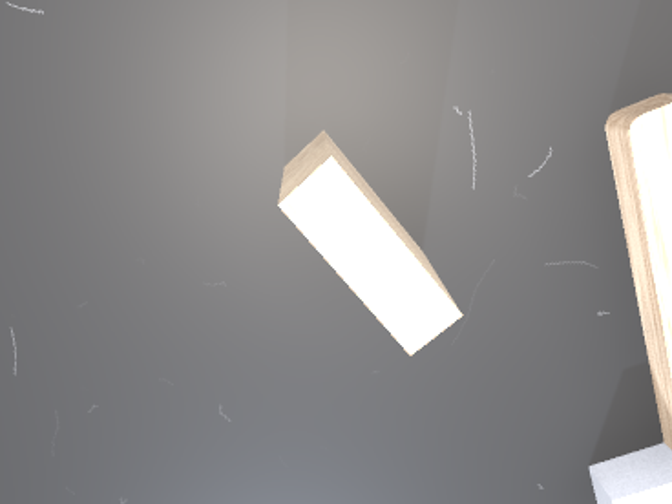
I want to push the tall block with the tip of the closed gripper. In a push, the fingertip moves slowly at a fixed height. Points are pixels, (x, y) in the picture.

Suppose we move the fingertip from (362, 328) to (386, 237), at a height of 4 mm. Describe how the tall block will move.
It slides, and turns counterclockwise by about 30° (seen from above).
